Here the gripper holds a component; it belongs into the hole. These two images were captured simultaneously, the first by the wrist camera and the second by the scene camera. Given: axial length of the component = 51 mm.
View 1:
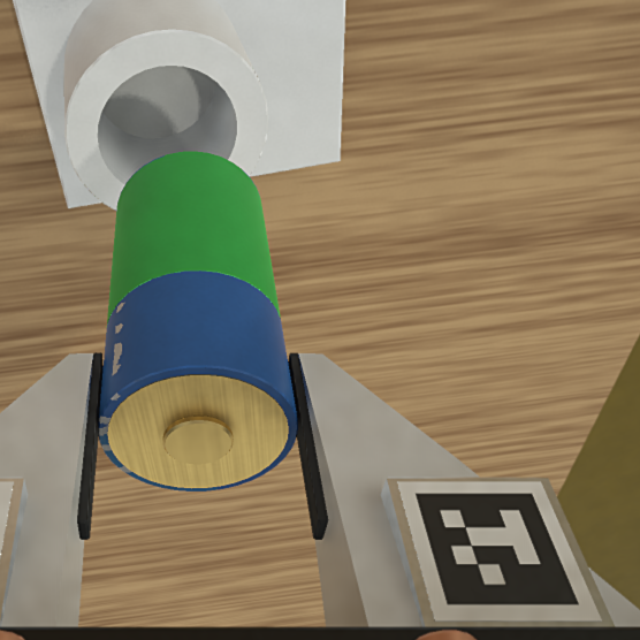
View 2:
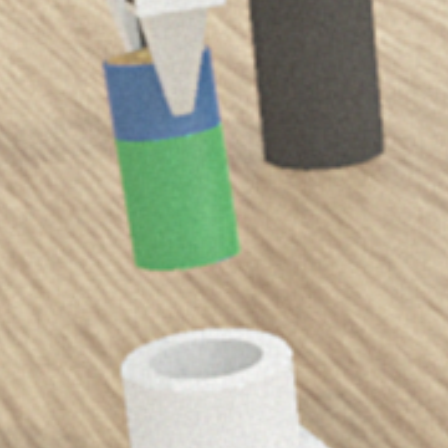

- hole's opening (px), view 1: (167, 135)
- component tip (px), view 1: (189, 215)
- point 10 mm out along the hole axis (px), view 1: (173, 159)
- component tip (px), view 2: (188, 258)
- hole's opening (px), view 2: (206, 358)
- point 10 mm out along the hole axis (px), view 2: (202, 320)
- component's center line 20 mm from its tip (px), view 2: (175, 177)
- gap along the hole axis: 26.8 mm
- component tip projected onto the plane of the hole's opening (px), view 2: (199, 361)
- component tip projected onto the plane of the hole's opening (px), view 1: (172, 143)

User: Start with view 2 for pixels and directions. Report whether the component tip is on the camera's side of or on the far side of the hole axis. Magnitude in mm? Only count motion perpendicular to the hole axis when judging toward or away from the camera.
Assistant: 1.3 mm to the camera's side

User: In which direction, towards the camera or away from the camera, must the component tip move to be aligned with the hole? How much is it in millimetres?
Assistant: 1.3 mm away

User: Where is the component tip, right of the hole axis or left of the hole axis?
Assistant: left

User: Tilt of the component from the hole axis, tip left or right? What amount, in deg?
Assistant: 3 degrees right

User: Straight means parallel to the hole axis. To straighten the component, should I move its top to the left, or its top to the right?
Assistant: Top to the right

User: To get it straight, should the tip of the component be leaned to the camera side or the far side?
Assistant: Lean it 6° to the far side.

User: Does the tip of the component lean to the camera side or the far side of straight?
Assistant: It leans to the camera side, by 6°.

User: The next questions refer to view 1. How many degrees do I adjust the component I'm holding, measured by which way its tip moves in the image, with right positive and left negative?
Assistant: -6°

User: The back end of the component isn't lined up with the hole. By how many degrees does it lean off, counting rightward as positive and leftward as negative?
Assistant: -6°
